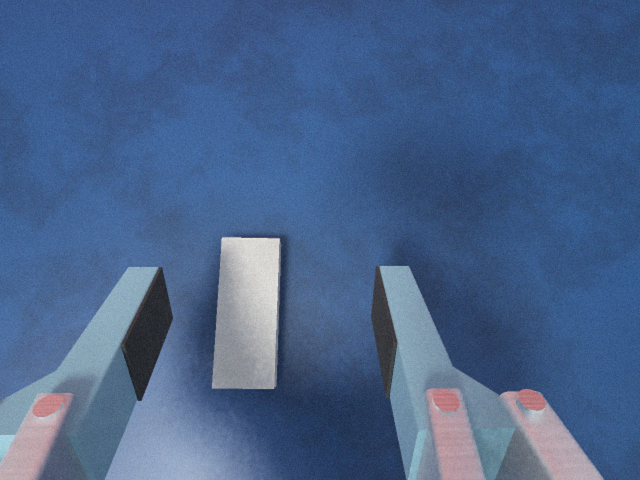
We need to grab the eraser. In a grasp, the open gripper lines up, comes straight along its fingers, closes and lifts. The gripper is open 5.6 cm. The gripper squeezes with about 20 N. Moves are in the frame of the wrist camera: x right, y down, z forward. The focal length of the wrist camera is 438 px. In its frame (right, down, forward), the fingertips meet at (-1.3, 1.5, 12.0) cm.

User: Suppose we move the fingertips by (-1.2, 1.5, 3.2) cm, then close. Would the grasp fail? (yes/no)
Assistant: no

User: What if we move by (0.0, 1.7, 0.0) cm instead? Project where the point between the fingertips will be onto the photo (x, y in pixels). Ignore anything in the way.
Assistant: (271, 355)

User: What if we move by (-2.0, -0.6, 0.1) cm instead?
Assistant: (198, 269)

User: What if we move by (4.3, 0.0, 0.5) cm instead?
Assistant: (424, 290)

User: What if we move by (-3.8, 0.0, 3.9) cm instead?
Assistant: (180, 279)

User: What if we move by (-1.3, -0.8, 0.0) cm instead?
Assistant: (222, 262)

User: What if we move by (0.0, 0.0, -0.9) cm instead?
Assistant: (267, 297)
